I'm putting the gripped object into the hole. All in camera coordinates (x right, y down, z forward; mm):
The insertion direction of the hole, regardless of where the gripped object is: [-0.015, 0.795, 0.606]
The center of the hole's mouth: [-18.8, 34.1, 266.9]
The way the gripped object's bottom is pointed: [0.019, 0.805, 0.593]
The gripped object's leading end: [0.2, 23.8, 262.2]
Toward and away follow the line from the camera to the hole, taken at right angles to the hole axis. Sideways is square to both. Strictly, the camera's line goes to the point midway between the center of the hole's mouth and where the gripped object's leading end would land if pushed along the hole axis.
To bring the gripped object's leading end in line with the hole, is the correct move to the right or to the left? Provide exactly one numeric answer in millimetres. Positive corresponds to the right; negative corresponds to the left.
-18.9

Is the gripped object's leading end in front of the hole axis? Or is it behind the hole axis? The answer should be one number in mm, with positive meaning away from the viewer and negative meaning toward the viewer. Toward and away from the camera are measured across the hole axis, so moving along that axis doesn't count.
1.8

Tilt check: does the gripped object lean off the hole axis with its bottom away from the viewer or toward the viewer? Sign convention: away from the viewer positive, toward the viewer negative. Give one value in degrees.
-1

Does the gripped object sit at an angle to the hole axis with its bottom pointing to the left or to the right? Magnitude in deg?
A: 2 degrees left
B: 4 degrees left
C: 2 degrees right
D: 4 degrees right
C
